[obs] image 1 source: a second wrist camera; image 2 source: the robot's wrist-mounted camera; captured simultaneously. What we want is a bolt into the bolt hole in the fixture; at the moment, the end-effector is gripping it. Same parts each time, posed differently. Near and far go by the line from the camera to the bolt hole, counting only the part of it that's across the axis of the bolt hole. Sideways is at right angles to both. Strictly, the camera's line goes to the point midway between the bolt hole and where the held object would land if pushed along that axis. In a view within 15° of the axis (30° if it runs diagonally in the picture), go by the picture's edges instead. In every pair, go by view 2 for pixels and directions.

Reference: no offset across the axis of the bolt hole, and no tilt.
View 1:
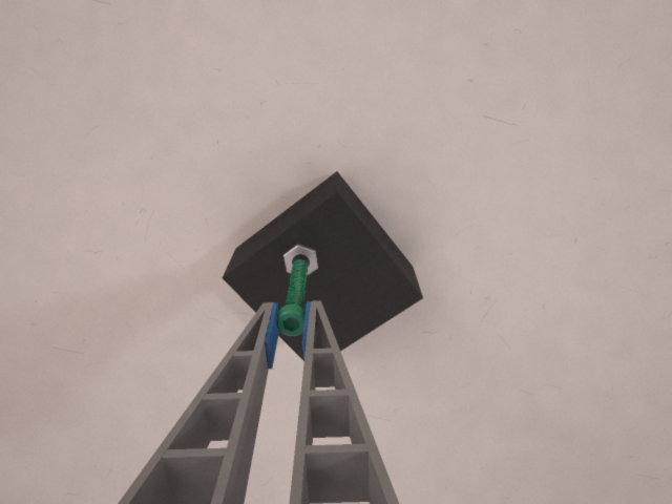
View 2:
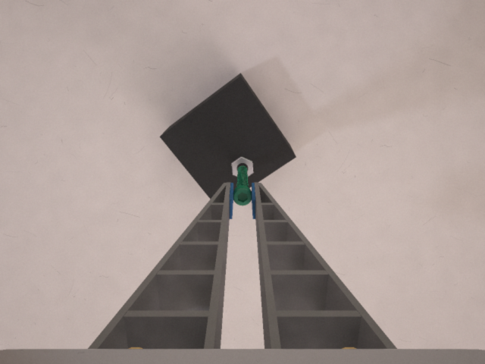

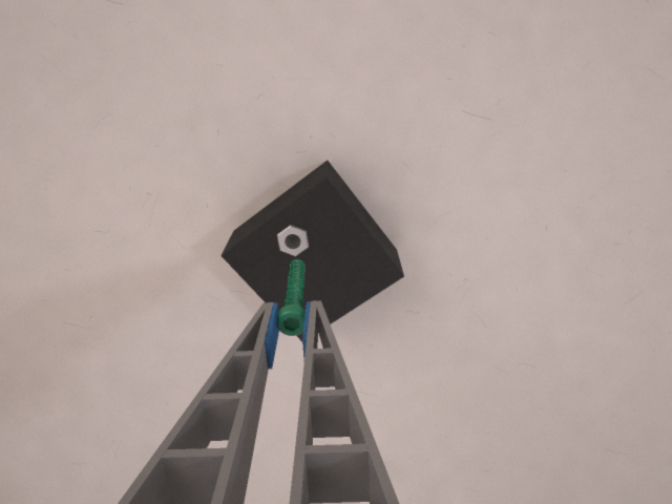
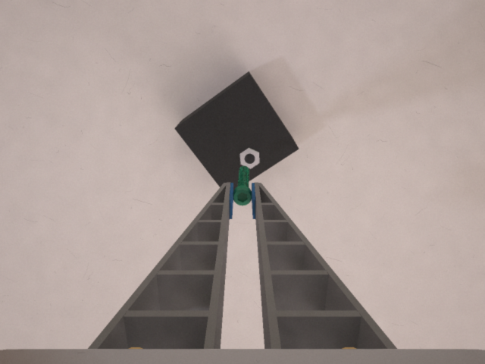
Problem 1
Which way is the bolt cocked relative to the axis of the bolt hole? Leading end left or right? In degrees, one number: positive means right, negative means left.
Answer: +1.6

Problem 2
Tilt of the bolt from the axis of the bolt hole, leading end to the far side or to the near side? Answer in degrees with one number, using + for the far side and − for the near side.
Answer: +0.1
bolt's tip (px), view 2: (244, 170)

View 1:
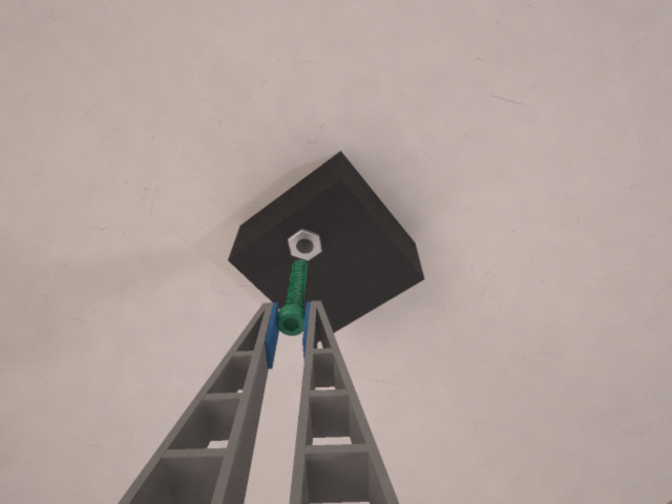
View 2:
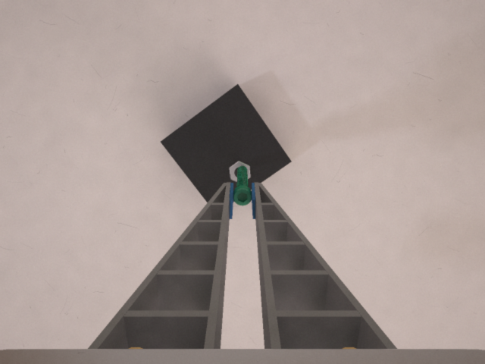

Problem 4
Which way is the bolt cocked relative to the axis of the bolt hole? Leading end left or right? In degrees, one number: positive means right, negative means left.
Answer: +0.6

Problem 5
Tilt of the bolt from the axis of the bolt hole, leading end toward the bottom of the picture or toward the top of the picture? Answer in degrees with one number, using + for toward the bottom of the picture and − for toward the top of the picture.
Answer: -7.5
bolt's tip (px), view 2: (242, 170)

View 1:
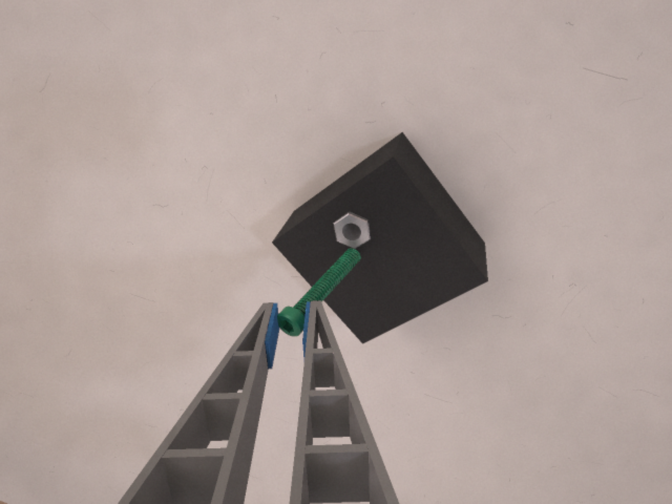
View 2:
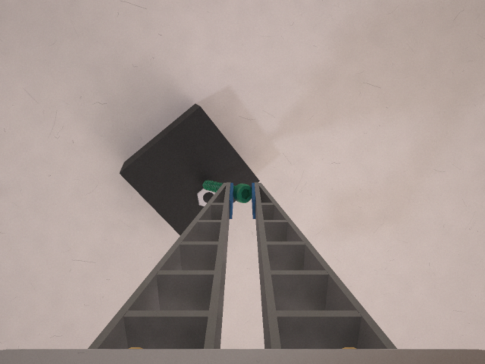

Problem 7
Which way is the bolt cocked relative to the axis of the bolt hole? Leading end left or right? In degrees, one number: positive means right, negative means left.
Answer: -21.5
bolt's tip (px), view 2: (207, 185)

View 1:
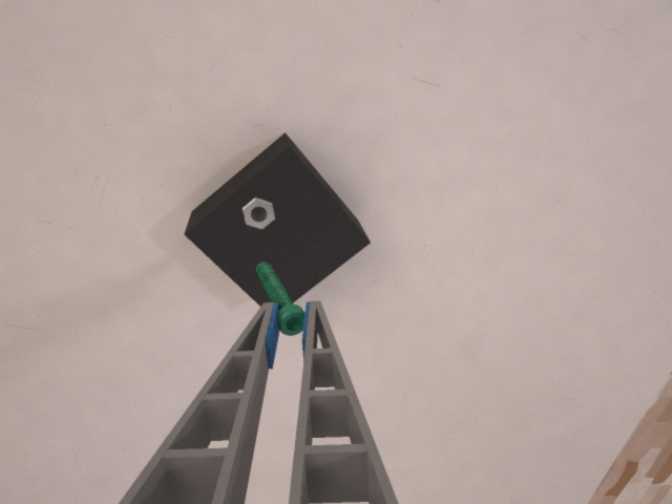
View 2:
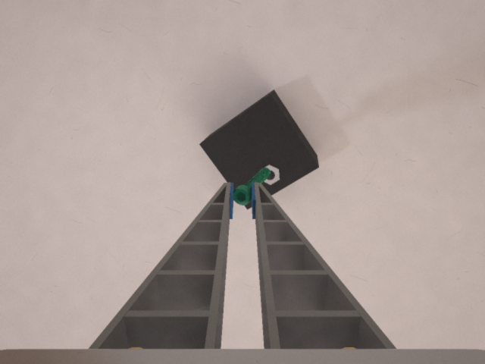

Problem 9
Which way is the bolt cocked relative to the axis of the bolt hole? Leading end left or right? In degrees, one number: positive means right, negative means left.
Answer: +11.6
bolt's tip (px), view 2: (265, 172)
